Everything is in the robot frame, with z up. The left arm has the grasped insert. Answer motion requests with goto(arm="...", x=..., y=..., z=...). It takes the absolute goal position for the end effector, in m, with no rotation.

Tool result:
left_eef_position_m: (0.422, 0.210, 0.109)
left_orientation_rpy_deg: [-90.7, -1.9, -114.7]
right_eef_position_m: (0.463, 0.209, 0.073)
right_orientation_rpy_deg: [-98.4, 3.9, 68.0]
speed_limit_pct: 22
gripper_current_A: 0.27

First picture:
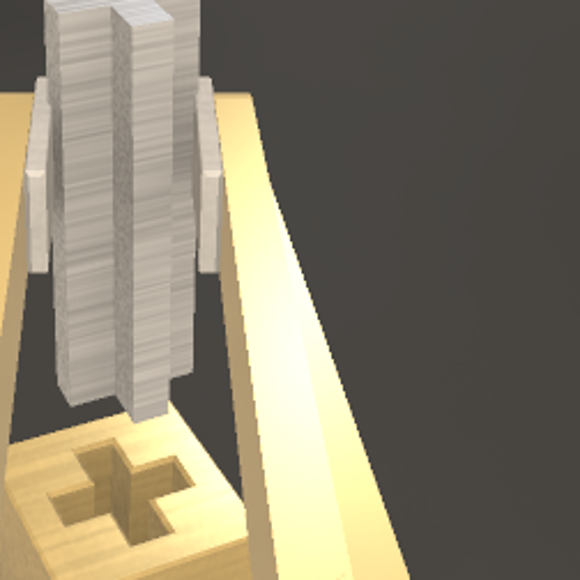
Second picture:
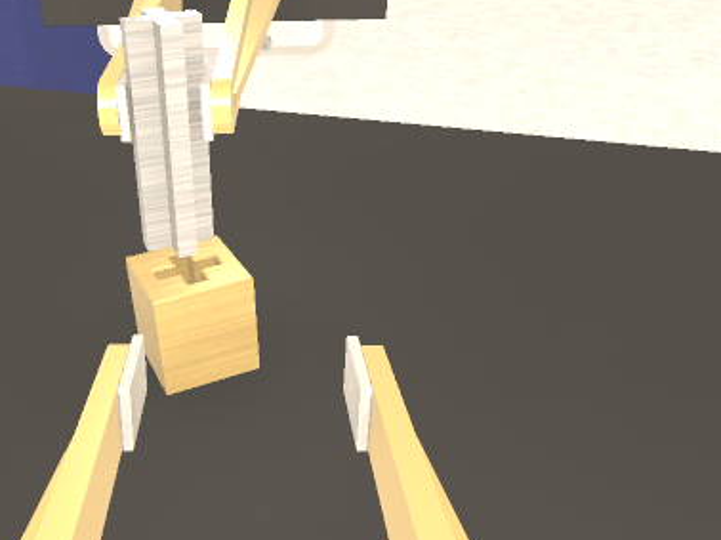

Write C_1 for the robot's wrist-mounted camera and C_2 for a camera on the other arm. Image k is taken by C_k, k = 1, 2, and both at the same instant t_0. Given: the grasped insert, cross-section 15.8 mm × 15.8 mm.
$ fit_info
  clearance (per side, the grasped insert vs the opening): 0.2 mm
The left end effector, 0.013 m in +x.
goto(arm="left", x=0.435, y=0.210, z=0.109)
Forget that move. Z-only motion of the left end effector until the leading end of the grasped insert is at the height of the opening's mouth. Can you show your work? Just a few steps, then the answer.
Now at (0.422, 0.210, 0.109)
Move by (0.000, 0.000, -0.011)
x: 0.422 + 0.000 = 0.422
y: 0.210 + 0.000 = 0.210
z: 0.109 - 0.011 = 0.098
Answer: goto(arm="left", x=0.422, y=0.210, z=0.098)
